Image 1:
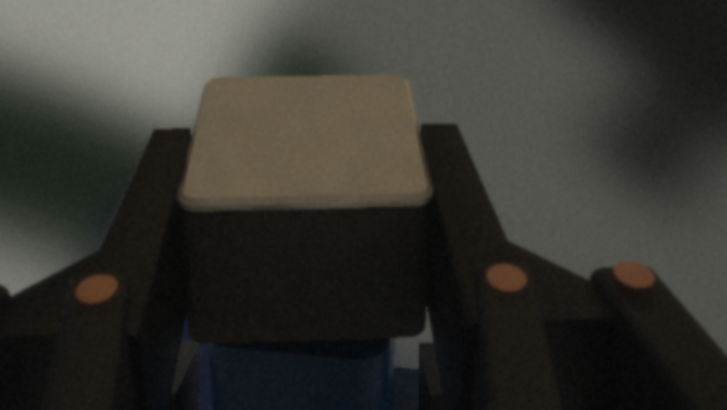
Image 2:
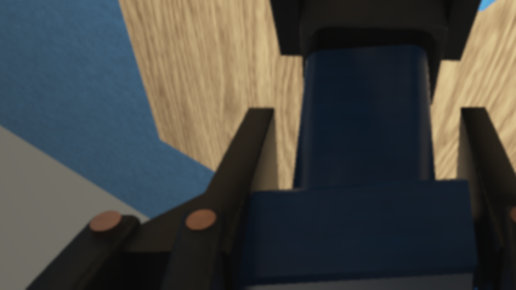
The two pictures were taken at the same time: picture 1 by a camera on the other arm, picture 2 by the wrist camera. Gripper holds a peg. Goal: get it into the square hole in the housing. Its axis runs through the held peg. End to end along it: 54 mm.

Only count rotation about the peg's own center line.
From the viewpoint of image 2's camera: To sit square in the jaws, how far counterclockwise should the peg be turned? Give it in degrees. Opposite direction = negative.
-7

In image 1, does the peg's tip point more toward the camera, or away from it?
toward
